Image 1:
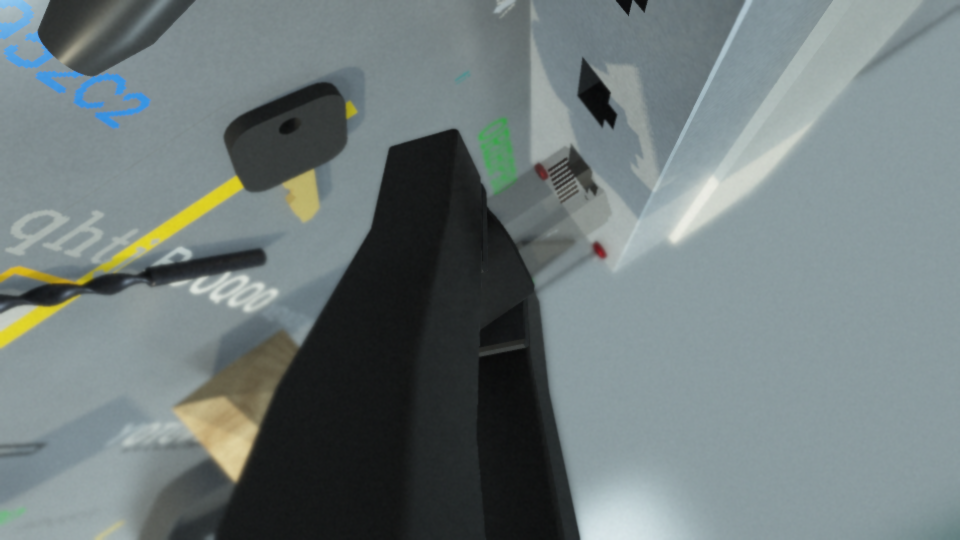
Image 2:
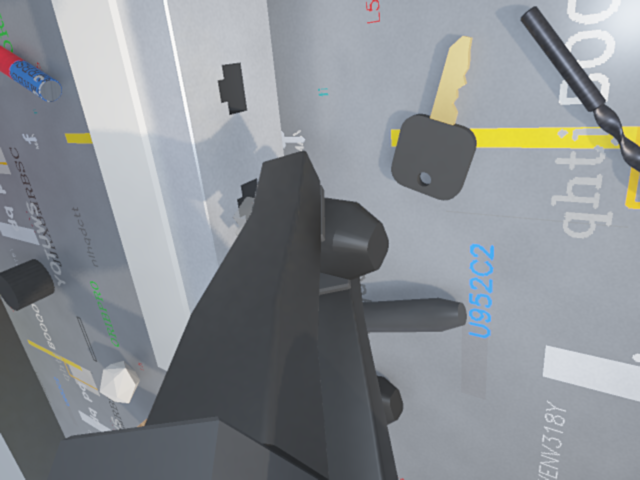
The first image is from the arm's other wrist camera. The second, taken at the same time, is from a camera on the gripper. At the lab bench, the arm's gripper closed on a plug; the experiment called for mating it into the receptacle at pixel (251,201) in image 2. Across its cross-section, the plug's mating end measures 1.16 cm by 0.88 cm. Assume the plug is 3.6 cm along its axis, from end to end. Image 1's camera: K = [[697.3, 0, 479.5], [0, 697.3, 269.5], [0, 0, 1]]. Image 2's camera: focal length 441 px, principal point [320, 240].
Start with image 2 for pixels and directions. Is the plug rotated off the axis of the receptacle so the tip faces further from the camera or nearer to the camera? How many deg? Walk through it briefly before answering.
If it were straight, the plug would be seen about 50° from end-on
It's seen about 49° from end-on
Its rear end leans 50 - 49 = 1° nearer to the camera, so its tip points further from the camera
Answer: 1 deg further
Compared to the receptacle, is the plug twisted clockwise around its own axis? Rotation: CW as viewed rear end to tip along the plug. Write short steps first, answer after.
Across its tip, its midline runs from [240, 235] to [258, 208]
Matched to the receptacle, that would run from [237, 227] to [261, 215]
So it's rolled about 30° anticlockwise
Answer: No
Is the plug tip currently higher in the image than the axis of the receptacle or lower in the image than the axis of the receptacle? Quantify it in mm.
5.3 mm lower
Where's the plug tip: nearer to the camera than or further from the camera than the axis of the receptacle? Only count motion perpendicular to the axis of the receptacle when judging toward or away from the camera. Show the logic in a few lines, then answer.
Image 2: tip at [249, 221], receptacle at [251, 201]
Image 1: tip at [588, 183], receptacle at [593, 94]
Let g be the gap along the axis, d the offset away from image 2's camera, and s the offset downward in image 2
s ≈ 5.3 mm
In image 2 it looks 0.2 mm out along the axis: 0.76 g + 0.65 d - 0.02 s = 0.2
In image 1 it looks 10.6 mm across the axis (down is positive): -0.99 d + 0.1 s = 10.6
Solving: g = 9.1 mm, d = -10.2 mm
Answer: Nearer
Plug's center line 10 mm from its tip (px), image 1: [532, 221]
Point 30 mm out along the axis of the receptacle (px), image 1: [427, 200]
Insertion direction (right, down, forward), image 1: [0.83, -0.55, 0.07]
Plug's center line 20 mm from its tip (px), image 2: [314, 234]
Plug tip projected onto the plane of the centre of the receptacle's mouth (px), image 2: [223, 216]
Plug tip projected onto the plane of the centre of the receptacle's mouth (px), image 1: [638, 150]
